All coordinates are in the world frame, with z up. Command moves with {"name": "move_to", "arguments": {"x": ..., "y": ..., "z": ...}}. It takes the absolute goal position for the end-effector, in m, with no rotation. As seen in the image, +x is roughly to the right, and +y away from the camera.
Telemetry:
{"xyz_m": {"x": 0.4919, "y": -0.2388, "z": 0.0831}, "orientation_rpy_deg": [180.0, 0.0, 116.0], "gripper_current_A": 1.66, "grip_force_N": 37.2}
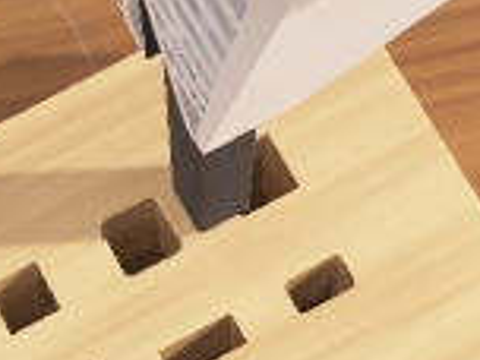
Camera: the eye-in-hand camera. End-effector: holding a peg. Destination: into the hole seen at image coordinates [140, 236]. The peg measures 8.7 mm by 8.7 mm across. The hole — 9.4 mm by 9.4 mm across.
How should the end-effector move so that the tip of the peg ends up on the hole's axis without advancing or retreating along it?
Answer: {"name": "move_to", "arguments": {"x": 0.4812, "y": -0.2439, "z": 0.0831}}

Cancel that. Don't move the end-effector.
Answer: {"name": "move_to", "arguments": {"x": 0.4919, "y": -0.2388, "z": 0.0831}}

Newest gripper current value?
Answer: 1.66 A
